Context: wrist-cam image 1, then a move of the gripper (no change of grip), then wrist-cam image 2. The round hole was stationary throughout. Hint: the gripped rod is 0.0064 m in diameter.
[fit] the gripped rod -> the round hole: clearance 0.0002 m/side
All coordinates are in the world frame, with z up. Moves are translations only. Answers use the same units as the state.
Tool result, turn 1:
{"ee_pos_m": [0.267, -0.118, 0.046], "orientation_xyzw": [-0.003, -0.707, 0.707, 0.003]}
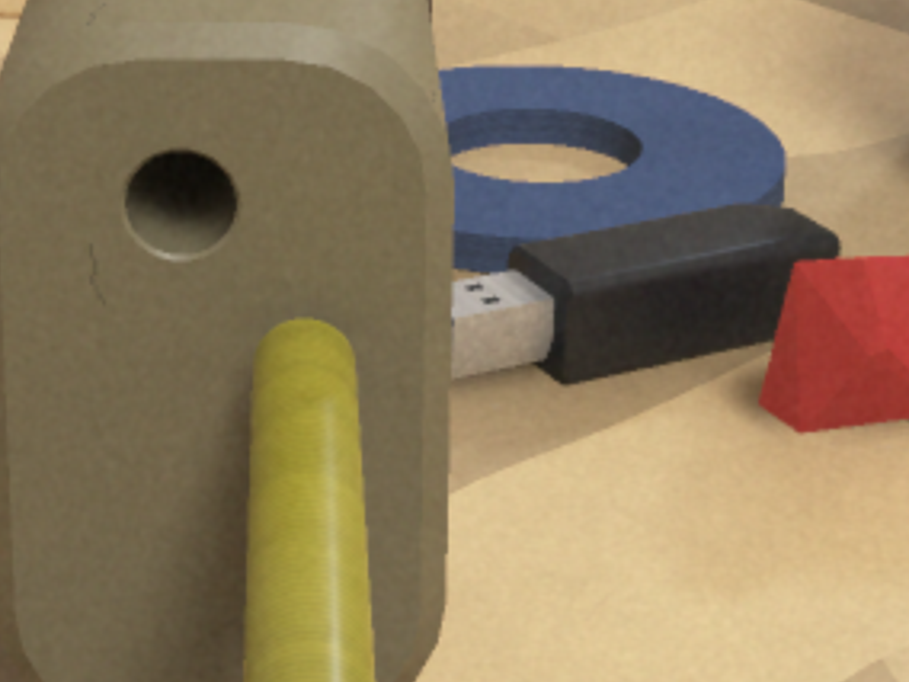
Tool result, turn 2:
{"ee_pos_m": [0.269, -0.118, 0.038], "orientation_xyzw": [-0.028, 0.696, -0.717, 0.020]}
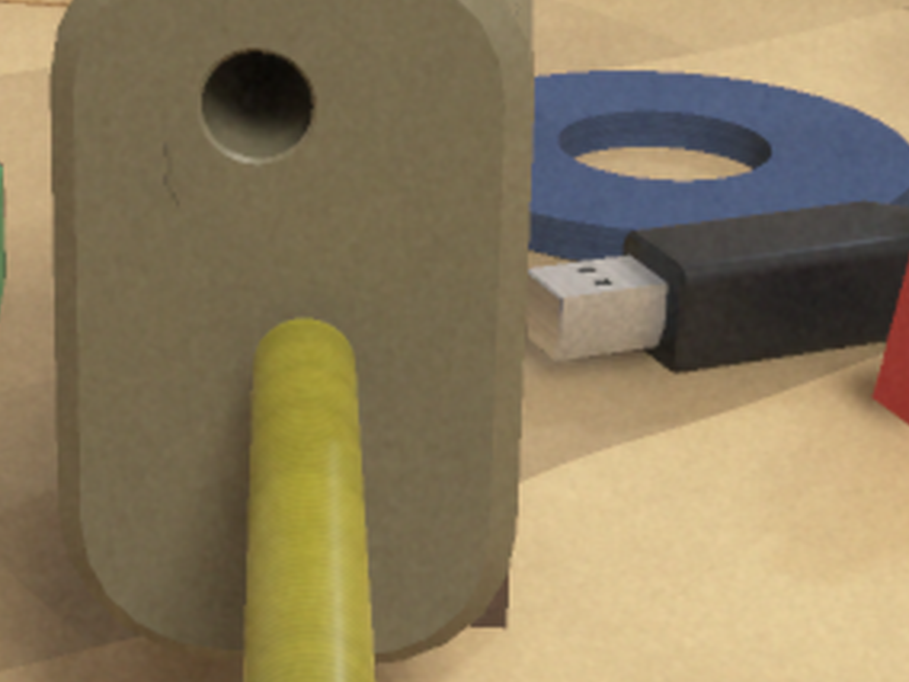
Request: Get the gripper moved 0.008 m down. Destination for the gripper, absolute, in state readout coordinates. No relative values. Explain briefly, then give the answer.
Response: Now at [0.269, -0.118, 0.038]
Move by [0.000, 0.000, -0.008]
x: 0.269 + 0.000 = 0.269
y: -0.118 + 0.000 = -0.118
z: 0.038 - 0.008 = 0.030
So: [0.269, -0.118, 0.030]
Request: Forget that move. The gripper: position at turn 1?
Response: [0.267, -0.118, 0.046]
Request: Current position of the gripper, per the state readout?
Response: [0.269, -0.118, 0.038]
